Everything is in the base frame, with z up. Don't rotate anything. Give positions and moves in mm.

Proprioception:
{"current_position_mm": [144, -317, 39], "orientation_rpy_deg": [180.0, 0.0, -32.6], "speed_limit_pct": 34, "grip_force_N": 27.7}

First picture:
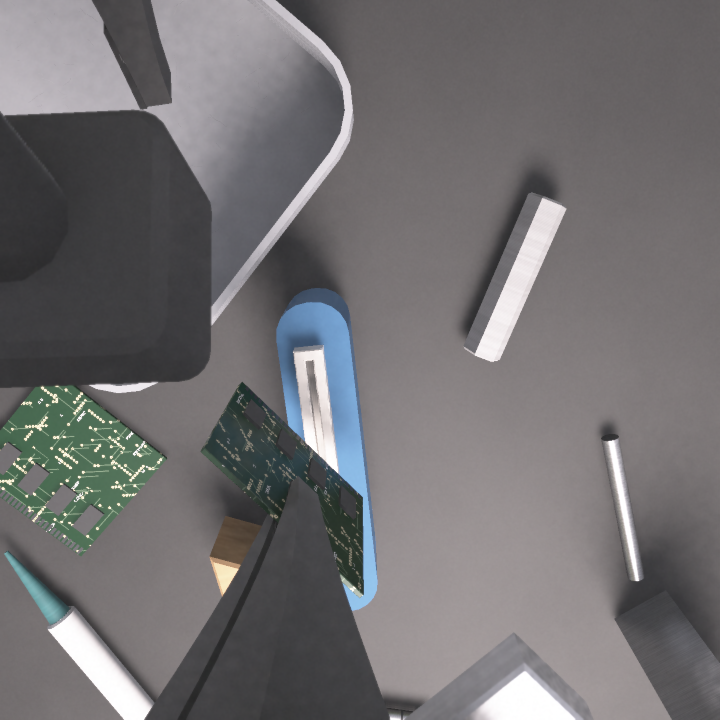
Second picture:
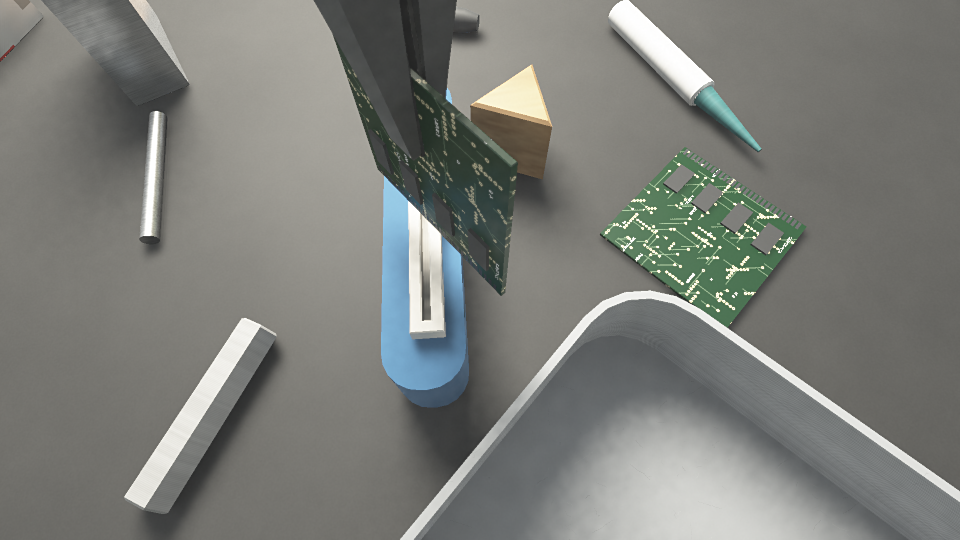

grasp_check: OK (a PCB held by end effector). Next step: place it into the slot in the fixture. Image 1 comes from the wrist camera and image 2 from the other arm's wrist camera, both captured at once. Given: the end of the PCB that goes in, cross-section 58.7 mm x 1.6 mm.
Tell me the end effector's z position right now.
39 mm
